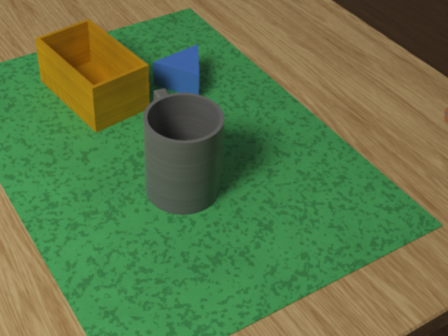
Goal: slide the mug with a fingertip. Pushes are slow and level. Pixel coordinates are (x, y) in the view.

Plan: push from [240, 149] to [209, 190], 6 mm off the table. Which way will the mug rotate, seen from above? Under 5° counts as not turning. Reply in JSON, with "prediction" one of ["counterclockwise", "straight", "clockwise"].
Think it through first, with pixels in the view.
In the view, it goes mostly down.
The center of mass is at [180, 154]. Projected to the push's height, it's at [180, 179].
The push's line passes right of the center of mass.
Pushing down, right of the center of mass, turns it clockwise.
Answer: {"prediction": "clockwise"}
